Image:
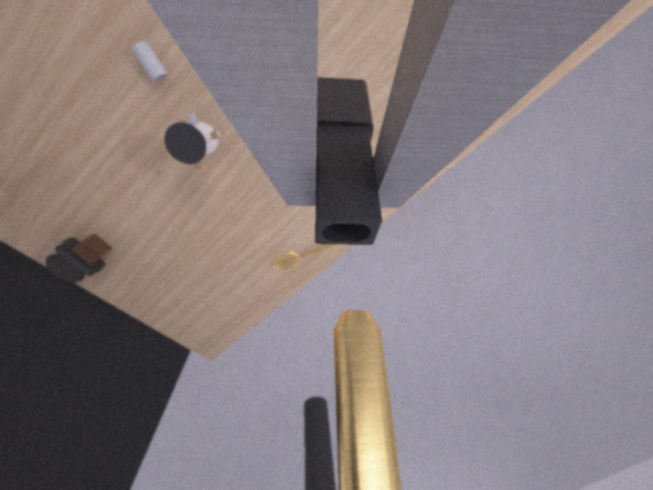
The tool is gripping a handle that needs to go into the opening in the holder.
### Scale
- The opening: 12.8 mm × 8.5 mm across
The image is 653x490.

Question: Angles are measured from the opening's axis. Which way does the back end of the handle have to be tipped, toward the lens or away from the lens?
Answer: Away from the lens
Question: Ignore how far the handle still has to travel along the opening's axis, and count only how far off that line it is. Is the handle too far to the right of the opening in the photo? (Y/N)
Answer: Y
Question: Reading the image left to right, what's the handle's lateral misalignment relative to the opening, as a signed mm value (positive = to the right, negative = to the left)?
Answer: +1 mm
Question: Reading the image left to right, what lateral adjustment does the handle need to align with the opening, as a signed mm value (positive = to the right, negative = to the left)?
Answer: -1 mm
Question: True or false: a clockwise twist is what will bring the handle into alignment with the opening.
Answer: False
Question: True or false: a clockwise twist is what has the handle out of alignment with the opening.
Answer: True
